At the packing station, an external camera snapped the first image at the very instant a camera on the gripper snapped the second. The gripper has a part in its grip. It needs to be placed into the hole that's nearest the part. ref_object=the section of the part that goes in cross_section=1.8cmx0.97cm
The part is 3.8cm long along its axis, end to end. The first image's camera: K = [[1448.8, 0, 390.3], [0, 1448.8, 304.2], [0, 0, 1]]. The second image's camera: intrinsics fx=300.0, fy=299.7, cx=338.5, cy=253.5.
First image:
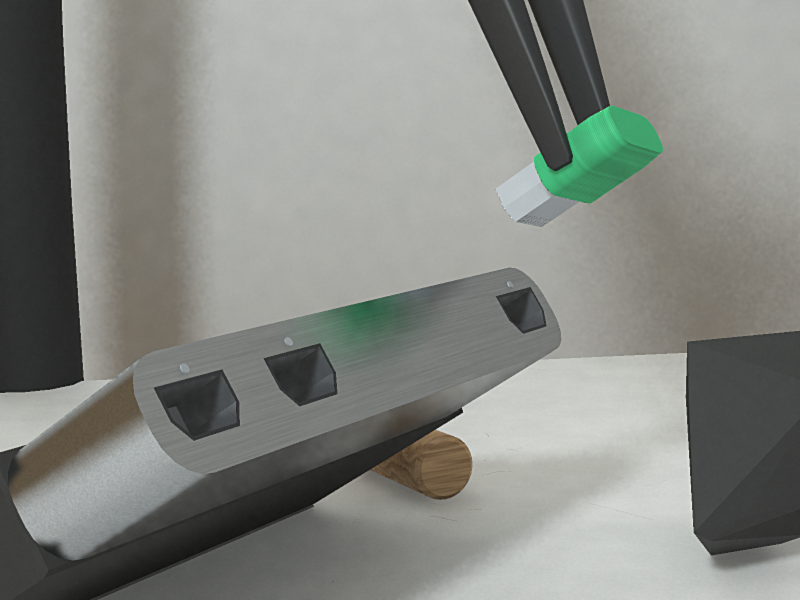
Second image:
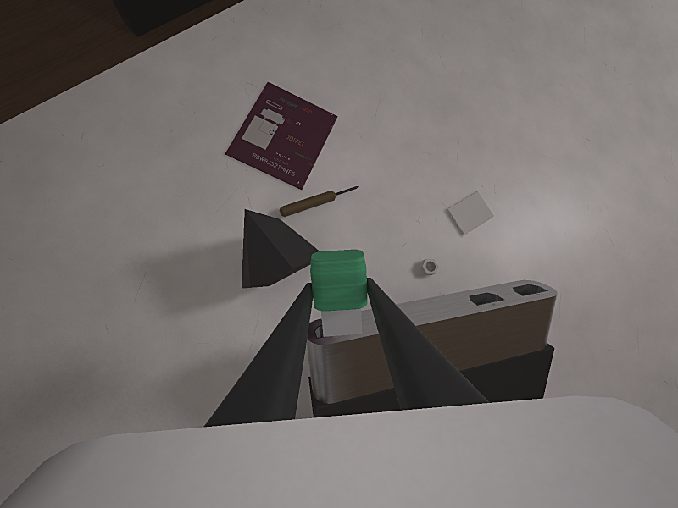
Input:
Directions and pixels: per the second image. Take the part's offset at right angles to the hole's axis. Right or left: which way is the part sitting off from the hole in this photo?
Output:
right
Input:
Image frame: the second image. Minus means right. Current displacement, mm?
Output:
-5 mm
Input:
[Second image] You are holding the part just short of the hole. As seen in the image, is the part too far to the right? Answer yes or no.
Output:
Yes
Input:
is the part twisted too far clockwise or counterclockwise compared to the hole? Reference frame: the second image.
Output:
clockwise
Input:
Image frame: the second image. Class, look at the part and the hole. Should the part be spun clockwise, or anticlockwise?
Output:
anticlockwise
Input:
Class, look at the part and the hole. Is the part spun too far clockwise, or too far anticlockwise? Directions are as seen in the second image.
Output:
clockwise
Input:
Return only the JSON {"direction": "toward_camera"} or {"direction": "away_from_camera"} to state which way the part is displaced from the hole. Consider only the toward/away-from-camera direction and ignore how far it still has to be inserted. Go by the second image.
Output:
{"direction": "toward_camera"}
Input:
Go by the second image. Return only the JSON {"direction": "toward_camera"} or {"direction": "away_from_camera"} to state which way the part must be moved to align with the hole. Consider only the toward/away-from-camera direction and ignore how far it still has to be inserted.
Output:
{"direction": "away_from_camera"}
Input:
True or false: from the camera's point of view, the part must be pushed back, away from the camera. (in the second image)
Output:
True
